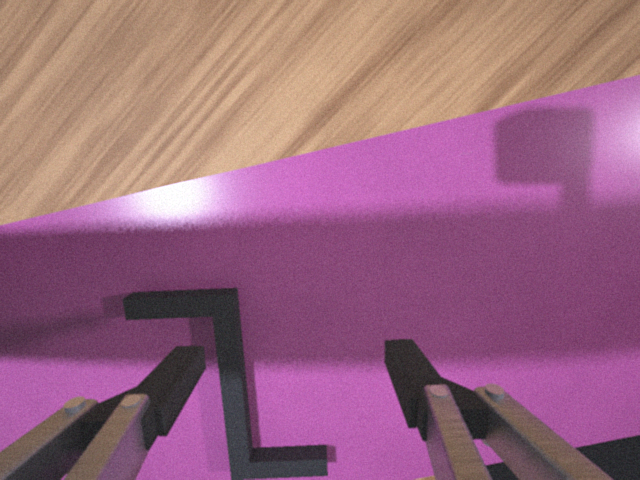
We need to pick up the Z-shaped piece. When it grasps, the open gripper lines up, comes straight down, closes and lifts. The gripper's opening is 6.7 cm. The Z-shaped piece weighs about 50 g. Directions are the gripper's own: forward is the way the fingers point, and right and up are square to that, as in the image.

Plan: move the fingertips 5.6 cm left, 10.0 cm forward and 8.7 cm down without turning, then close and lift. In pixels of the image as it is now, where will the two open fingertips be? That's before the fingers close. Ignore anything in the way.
[187, 390] and [278, 387]

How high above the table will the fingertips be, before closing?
0.8 cm

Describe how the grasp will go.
It's held firmly, and lifts cleanly.
